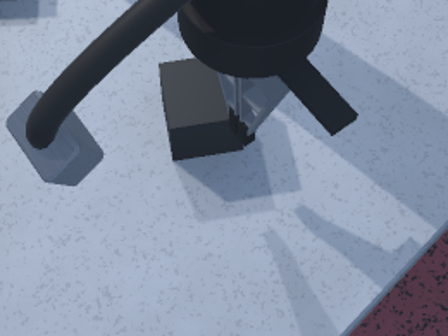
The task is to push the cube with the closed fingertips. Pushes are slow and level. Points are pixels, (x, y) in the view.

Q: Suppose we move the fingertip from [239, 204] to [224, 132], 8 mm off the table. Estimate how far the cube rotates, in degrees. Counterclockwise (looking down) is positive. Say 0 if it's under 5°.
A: 26

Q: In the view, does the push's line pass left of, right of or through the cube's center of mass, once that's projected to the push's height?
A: Right of it

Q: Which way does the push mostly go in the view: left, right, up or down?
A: up
